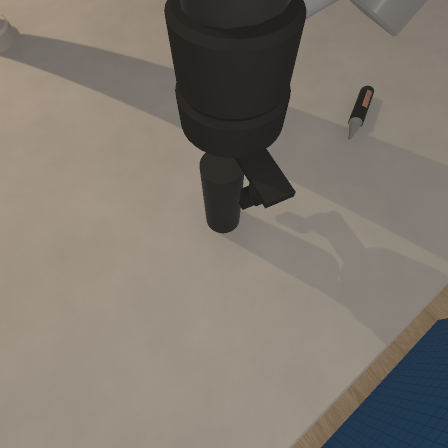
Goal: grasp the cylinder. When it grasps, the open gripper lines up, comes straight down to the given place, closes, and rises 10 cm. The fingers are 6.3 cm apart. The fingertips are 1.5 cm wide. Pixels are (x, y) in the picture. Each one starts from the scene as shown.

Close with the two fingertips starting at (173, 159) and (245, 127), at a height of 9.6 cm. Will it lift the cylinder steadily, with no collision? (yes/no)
no

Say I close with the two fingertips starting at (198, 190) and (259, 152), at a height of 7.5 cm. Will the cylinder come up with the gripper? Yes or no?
Yes

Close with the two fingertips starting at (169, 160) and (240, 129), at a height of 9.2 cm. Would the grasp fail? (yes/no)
yes

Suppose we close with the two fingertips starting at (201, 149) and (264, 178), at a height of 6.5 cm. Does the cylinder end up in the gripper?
No.

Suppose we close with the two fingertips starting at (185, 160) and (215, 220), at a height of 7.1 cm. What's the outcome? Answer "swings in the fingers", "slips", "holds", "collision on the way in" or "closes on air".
slips

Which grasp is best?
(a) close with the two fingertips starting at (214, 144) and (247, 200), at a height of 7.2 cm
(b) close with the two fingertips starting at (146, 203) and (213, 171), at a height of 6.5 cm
(a)

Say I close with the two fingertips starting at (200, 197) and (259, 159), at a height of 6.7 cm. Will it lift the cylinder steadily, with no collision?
Yes

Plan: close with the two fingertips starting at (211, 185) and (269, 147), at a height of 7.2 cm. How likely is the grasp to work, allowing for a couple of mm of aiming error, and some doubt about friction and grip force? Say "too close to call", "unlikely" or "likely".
unlikely

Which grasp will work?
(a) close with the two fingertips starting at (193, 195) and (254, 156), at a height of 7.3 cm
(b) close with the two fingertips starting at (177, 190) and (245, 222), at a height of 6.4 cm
(a)
